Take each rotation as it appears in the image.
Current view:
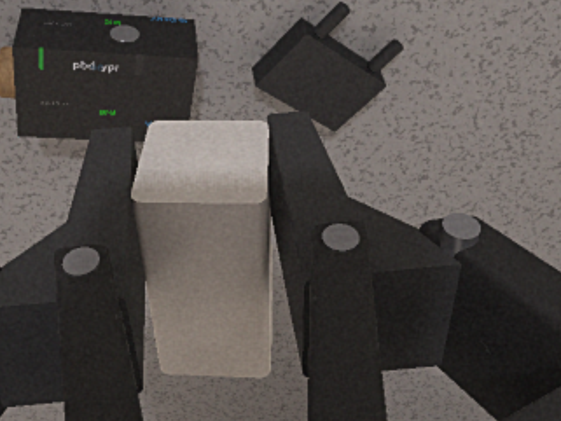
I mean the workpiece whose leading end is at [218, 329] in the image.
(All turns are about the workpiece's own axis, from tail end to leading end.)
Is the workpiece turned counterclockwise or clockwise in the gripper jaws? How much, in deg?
9° clockwise
